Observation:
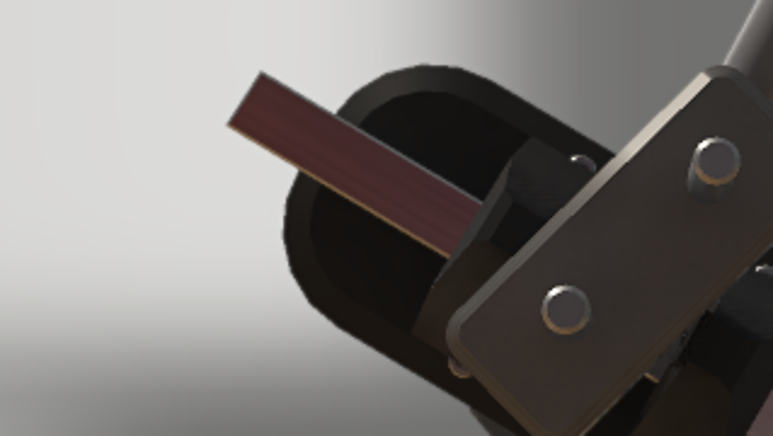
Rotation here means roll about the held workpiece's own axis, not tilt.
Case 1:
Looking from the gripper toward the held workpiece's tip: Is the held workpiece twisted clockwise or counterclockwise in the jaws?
Counterclockwise
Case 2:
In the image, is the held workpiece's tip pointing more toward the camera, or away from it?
Toward
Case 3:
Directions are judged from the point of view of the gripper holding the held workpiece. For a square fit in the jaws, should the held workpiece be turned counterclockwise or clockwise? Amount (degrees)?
Clockwise, 15°
